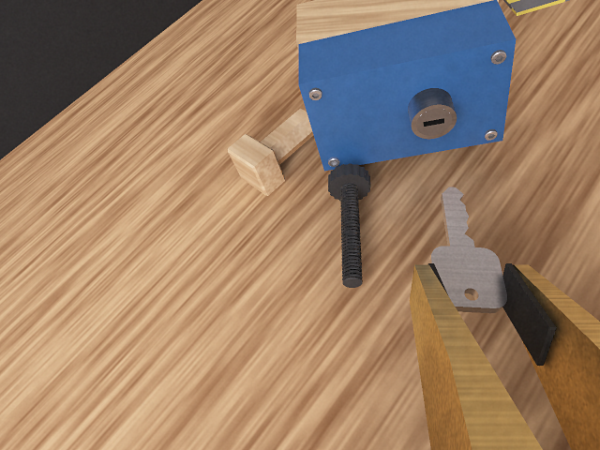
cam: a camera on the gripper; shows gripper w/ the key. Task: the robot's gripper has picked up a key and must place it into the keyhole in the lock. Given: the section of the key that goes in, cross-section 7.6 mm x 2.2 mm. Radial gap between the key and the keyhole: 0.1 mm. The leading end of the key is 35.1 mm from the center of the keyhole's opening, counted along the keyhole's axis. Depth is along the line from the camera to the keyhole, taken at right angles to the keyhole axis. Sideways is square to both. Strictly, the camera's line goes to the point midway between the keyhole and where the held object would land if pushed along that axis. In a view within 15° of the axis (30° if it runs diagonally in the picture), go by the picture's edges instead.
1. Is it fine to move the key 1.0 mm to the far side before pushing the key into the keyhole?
Not yet. Tilt the key's back end 3.4° right, pivoting on its tip. Turn it 14.0° counterclockwise, as seen from its back end. Then make that move, and slide it straight in.

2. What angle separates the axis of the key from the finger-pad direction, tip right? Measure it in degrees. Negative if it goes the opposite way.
3.4
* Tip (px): (451, 189)
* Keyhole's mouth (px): (433, 122)
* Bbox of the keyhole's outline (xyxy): [423, 118, 444, 126]
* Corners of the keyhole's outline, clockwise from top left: (423, 121), (444, 118), (444, 123), (423, 126)
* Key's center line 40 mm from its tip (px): (469, 294)
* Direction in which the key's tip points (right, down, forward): [0.06, -0.81, 0.59]
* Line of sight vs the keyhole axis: 43.3°
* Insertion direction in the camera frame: [0.00, -0.80, 0.60]
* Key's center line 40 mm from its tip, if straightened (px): (478, 293)
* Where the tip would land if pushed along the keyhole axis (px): (433, 120)
